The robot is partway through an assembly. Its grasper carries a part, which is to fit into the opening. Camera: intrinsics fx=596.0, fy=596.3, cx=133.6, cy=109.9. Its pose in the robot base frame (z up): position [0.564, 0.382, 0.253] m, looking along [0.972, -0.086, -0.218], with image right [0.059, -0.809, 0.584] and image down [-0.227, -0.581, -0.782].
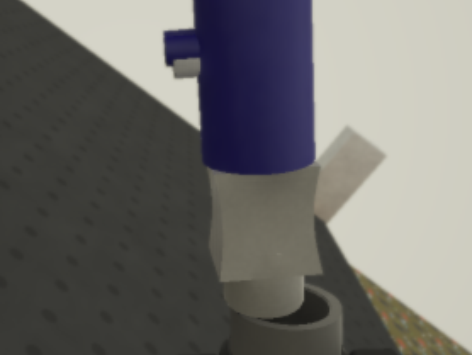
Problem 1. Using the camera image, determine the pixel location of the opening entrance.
(284, 302)
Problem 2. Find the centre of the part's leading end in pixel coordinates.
(263, 298)
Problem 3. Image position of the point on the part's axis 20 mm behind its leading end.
(257, 159)
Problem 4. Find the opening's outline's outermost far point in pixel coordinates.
(284, 284)
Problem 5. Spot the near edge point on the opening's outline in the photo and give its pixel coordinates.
(285, 323)
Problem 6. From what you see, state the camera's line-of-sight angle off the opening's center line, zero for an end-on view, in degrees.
64.4
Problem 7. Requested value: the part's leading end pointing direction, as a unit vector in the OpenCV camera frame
[0.08, 0.98, 0.20]
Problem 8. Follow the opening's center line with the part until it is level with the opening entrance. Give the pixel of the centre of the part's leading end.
(263, 301)
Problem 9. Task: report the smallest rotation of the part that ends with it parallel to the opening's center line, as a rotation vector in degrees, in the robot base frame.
[3, 3, -2]
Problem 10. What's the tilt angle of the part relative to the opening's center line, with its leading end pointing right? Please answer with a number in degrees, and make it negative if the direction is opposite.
+2.0
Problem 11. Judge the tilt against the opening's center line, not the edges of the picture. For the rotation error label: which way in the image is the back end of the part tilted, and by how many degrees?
Left, 2.0°
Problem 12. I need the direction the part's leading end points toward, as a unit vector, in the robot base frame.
[-0.03, -0.65, -0.76]
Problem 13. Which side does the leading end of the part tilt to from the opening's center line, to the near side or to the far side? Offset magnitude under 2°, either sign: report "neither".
far side
